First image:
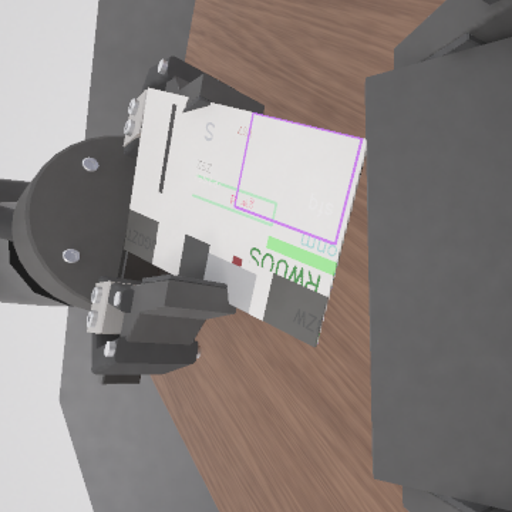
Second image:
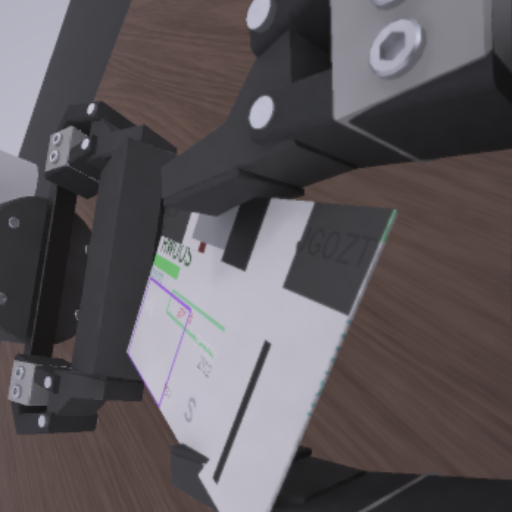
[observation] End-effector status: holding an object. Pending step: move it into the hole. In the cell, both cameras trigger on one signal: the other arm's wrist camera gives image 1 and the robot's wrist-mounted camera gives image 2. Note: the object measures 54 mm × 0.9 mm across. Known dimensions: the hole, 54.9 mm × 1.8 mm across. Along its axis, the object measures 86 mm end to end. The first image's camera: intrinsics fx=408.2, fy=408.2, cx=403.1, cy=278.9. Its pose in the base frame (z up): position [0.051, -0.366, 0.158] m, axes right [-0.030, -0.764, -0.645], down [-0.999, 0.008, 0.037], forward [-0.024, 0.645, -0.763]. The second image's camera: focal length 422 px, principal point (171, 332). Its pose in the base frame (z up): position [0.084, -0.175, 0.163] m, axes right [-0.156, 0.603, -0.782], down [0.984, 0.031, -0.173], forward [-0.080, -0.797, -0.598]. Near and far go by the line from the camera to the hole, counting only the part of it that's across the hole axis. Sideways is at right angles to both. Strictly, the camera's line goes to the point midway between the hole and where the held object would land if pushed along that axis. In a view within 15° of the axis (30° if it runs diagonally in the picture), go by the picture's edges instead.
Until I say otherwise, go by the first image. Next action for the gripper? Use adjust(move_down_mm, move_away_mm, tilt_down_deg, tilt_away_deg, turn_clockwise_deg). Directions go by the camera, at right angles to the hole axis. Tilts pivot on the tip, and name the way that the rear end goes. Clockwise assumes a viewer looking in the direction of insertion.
adjust(4.8, 5.6, 20, 0, -2)

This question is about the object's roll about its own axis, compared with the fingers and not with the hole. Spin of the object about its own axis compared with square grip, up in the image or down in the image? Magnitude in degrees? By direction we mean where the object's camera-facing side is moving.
Down, 14 degrees
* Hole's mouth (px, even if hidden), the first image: (402, 265)
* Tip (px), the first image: (341, 249)
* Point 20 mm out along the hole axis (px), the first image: (336, 268)
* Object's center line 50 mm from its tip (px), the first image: (208, 198)
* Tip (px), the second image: (151, 275)
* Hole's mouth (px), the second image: (154, 271)
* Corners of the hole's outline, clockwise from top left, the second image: (162, 197), (166, 199), (145, 346), (140, 345)
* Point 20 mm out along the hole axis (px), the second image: (177, 262)
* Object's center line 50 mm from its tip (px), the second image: (212, 323)
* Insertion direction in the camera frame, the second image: [-0.40, 0.01, 0.92]
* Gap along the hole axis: 14.1 mm
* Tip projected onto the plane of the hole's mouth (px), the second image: (136, 280)
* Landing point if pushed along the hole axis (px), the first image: (391, 246)

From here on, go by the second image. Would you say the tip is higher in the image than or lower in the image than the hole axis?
Lower

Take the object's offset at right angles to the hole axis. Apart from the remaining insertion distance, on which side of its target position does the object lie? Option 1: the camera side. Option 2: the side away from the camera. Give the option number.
1

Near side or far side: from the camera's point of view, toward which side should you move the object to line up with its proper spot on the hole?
Far side
